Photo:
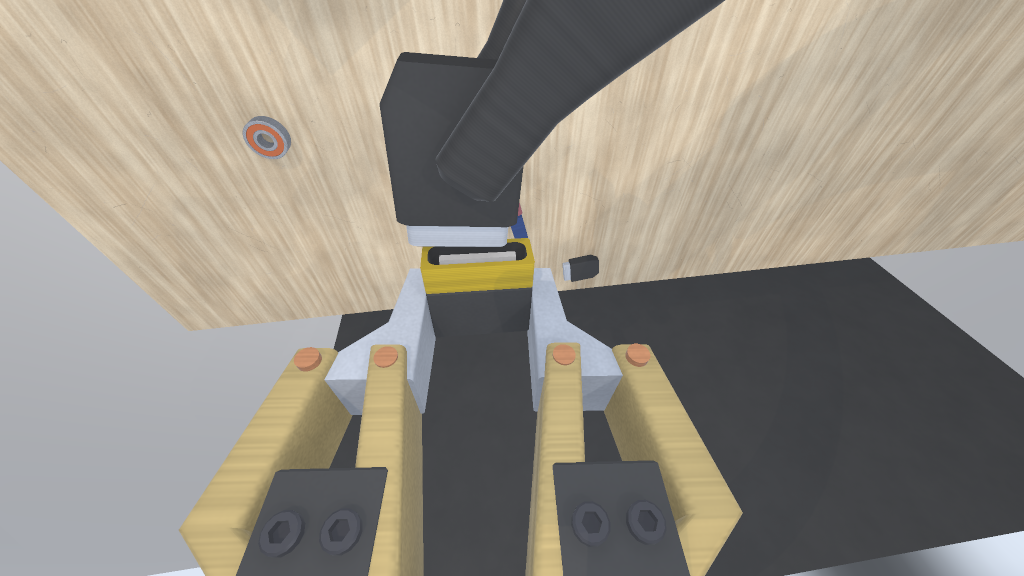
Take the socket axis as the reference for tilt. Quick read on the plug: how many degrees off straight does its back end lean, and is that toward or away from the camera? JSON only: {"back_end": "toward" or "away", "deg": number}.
{"back_end": "away", "deg": 2}
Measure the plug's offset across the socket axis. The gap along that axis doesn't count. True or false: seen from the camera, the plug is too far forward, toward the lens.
False
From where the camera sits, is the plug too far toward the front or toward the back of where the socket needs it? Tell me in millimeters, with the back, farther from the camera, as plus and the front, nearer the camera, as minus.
+2.4 mm
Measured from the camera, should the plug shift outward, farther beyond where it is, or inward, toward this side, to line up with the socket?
Inward
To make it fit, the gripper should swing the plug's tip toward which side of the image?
Right
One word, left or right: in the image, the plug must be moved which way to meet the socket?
right
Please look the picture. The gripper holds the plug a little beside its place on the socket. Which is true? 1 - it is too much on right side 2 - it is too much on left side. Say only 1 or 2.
2
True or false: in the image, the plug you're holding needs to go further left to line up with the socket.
False
